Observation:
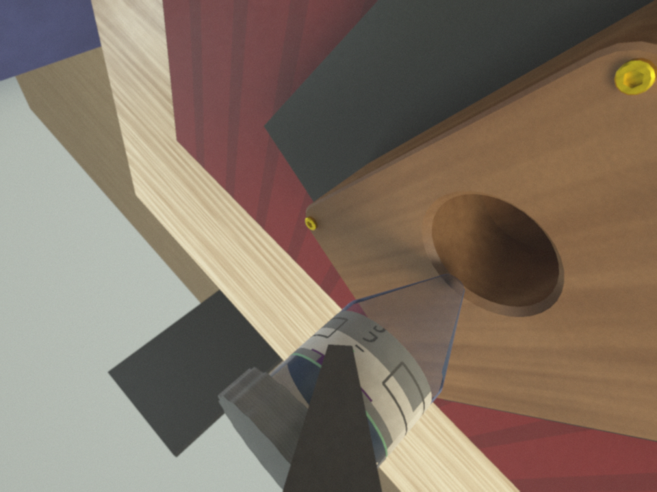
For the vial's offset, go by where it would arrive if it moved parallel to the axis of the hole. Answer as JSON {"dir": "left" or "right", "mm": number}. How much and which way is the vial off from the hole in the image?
{"dir": "left", "mm": 1.2}
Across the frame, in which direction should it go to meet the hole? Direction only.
right
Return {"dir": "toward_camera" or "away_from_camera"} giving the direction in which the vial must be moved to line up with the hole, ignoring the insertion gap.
{"dir": "toward_camera"}
